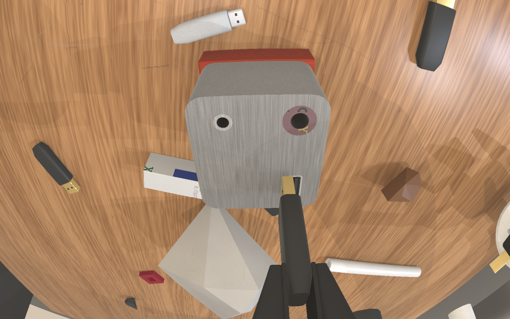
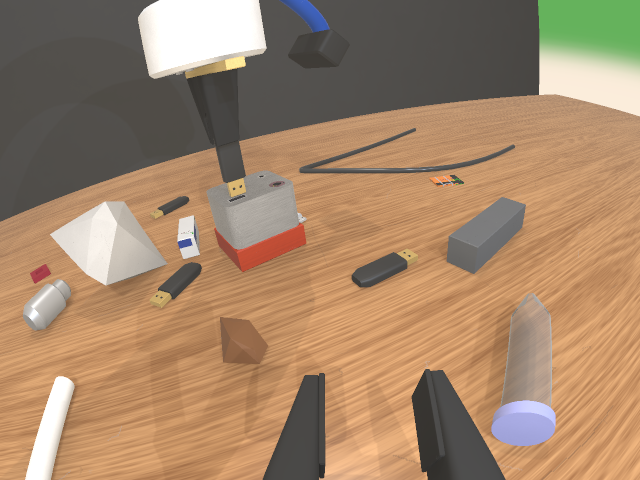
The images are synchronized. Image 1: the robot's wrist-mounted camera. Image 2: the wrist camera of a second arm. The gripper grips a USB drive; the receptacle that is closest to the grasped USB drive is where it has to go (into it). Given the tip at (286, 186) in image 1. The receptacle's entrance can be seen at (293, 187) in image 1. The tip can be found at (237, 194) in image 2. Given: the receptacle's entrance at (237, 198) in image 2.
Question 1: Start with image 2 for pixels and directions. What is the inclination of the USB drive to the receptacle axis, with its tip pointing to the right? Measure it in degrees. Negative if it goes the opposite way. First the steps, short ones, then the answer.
Tip at (237, 194)
30 mm back along its center line: (229, 155)
If it were straight, that would be at (229, 155)
The difference has a component of 0.0 px to the right
At about 1.42 px/mm, that's 0.0 / 1.42 = 0.0 mm
Its back end leans asin(0.0 / 30) = 0° that way
=> 0

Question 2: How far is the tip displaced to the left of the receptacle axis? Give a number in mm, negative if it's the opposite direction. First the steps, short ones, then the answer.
Tip at (237, 194), receptacle at (237, 198)
Gap along the axis ≈ 1.5 mm
Pushed straight in, it lands at (238, 195)
Its miss has a component of 1.7 px to the right
Scale that way ≈ 1.36 px/mm
Offset = 1.7 / 1.36 = 1.2 mm
=> -1.2

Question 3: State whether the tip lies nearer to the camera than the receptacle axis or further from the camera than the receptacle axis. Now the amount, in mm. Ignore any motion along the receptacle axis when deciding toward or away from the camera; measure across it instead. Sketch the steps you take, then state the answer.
Image 2: tip at (237, 194), receptacle at (237, 198)
Image 1: tip at (286, 186), receptacle at (293, 187)
Let g be the gap along the axis, d the offset away from image 2's camera, and s the offset to the right in image 2
s ≈ 1.3 mm
In image 2 it looks 2.9 mm out along the axis: 0.93 g + 0.36 d = 2.9
In image 1 it looks -3.1 mm across the axis (right is positive): -0.88 d + 0.47 s = -3.1
Solving: g = 1.5 mm, d = 4.2 mm
=> 4.2 mm further
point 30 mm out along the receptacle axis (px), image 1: (302, 245)
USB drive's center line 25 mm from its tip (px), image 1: (292, 234)
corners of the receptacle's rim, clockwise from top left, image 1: (288, 177), (300, 176), (298, 197), (287, 197)
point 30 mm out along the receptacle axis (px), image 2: (228, 159)
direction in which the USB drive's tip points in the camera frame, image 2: [0.11, 0.86, 0.50]
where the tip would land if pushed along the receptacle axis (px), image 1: (286, 183)

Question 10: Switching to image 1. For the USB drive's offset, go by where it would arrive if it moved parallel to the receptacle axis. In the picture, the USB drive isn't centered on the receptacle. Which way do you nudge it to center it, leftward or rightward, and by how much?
Rightward, 3.1 mm
